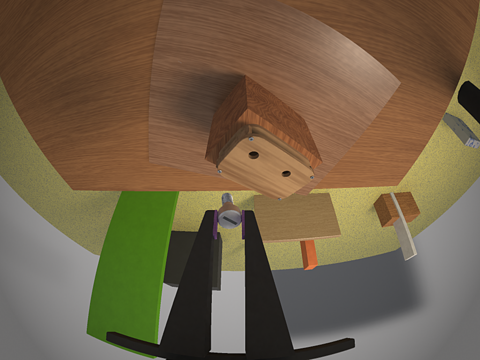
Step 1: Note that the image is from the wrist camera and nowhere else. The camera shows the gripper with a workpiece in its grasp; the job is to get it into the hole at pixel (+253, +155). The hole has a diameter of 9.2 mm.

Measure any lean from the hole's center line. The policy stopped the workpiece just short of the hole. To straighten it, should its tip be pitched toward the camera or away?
Its tip should be pitched toward the camera.
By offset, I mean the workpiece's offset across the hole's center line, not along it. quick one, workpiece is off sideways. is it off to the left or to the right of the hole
to the left
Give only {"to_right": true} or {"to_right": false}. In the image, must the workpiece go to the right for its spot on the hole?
{"to_right": true}
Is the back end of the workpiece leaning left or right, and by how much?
Right, 8°
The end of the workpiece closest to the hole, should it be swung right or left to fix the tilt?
It should be swung right.
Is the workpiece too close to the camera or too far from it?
Too far
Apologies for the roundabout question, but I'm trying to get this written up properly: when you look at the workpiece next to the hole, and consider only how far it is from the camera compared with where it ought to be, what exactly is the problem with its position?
It's too far from the camera
